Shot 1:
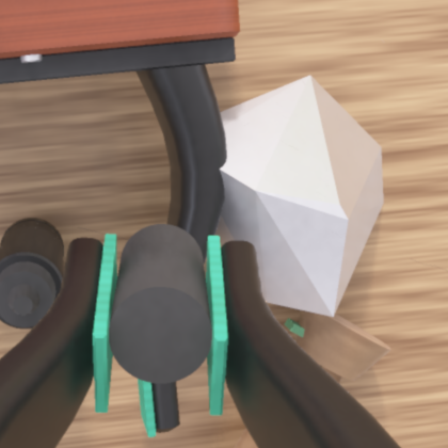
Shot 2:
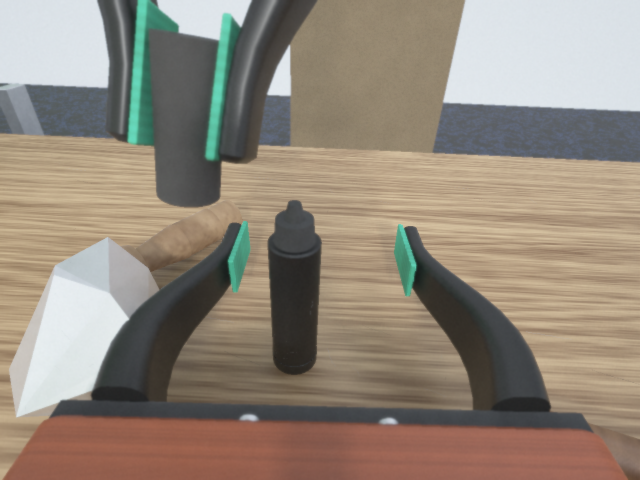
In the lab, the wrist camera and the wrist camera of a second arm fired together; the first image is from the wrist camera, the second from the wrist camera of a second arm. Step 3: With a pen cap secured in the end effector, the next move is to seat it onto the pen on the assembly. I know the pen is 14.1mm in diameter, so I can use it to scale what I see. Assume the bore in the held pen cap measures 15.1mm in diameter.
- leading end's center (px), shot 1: (161, 263)
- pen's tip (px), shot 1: (22, 305)
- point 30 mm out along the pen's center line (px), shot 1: (16, 342)
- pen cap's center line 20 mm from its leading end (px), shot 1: (161, 294)
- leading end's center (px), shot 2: (189, 195)
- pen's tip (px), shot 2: (294, 203)
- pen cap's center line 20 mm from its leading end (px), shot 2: (189, 125)
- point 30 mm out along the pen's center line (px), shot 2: (294, 104)
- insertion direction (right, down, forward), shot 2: [-0.03, 0.83, 0.56]
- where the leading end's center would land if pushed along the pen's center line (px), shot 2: (191, 209)
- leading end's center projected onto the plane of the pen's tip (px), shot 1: (159, 259)
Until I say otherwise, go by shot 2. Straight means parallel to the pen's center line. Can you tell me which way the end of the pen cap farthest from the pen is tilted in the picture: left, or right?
Right
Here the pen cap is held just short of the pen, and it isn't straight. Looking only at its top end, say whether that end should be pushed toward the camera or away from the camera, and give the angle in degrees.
Toward the camera, 4°
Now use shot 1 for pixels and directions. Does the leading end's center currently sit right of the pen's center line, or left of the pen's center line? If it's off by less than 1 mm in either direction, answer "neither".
right
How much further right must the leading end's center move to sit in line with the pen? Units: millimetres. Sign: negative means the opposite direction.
-29.5
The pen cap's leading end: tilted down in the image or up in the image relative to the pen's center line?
up
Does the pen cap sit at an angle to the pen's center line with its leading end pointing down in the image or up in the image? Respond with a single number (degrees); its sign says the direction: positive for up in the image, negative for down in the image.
7
